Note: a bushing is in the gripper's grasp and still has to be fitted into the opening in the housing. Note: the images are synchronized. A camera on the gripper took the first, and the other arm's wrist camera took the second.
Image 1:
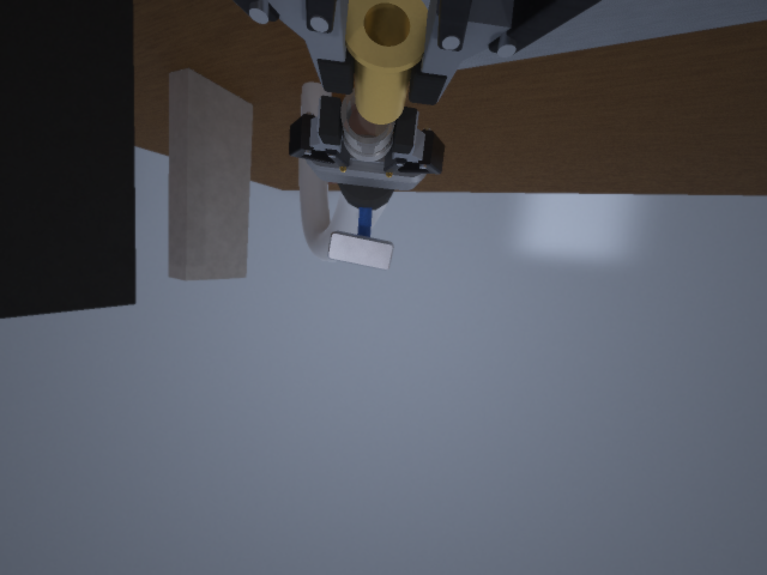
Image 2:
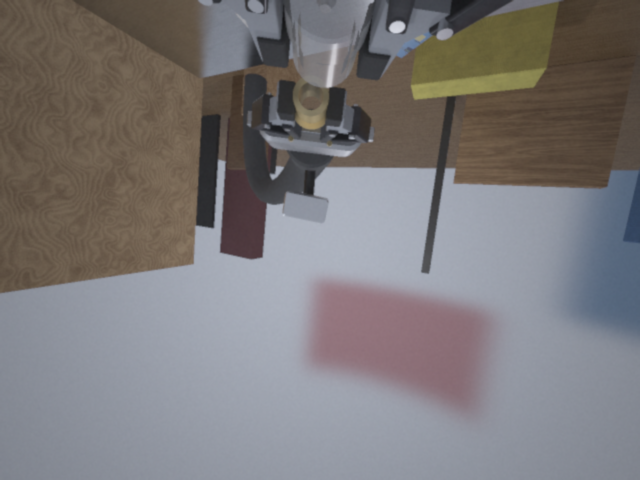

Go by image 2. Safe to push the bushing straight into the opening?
Not yet. Tilt the bushing's tail end 14 degrees to the near side, pivoting on its tip. Shift the bushing 5.2 mm right and 4.7 mm to the far side. Then push it straight in.
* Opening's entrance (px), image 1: (368, 114)
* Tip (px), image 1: (379, 100)
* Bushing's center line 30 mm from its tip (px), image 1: (386, 33)
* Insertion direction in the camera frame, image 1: [-0.06, -0.17, 0.98]
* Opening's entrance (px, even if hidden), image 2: (323, 55)
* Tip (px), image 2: (310, 96)
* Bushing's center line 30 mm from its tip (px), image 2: (311, 107)
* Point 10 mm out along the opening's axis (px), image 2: (322, 69)
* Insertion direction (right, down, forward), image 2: [0.05, 0.08, -1.00]
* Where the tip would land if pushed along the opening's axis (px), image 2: (311, 65)
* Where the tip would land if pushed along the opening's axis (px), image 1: (377, 126)
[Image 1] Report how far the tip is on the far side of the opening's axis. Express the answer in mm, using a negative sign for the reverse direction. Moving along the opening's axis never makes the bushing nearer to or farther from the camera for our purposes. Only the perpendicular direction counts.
-5.0
